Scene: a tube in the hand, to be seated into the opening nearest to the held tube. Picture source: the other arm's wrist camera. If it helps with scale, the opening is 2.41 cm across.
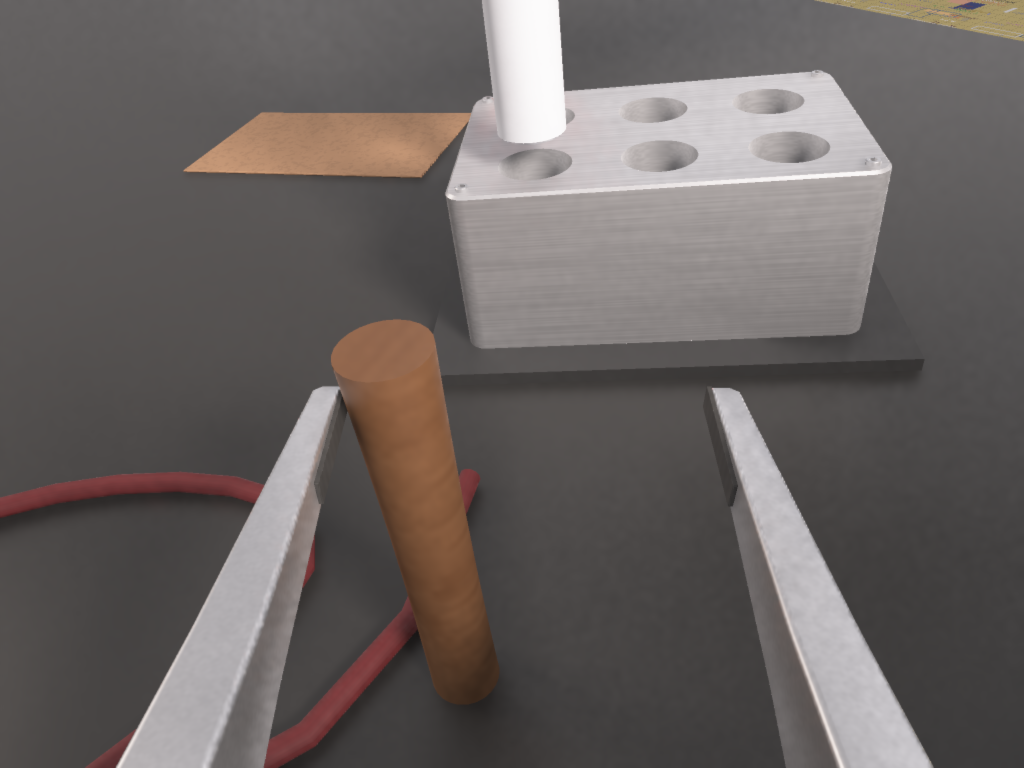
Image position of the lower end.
(532, 132)
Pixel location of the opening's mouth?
(534, 164)
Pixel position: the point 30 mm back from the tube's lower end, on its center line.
(522, 32)
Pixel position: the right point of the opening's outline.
(572, 159)
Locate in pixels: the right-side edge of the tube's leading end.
(562, 129)
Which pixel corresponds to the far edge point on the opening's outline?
(533, 149)
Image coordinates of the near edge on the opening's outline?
(536, 179)
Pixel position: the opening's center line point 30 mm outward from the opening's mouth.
(526, 69)
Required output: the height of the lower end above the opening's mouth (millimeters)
10.7 mm
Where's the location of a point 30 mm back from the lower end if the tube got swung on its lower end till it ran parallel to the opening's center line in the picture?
(522, 32)
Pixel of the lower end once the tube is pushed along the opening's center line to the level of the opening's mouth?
(535, 165)
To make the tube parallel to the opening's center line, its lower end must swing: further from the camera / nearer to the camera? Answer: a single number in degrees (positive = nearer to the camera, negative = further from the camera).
-0.4
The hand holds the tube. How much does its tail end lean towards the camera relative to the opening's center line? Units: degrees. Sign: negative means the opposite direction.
-0.4
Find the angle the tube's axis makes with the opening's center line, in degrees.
0.4 deg
